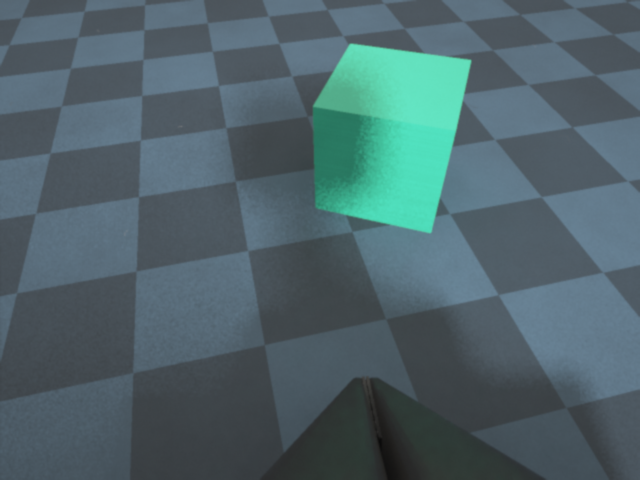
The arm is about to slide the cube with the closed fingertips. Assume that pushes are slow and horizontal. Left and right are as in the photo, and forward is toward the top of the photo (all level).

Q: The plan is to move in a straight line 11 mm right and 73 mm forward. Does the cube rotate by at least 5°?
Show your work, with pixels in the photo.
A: The push goes from (365, 410) to (385, 195).
In the photo, it goes mostly up.
The center of mass is at (390, 137). Projected to the push's height, it's at (386, 167).
The push's line passes through the center of mass.
Pushing up, through the center of mass, slides it with almost no turn.
Answer: No

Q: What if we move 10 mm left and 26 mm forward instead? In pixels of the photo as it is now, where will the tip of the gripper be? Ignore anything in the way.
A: (323, 314)
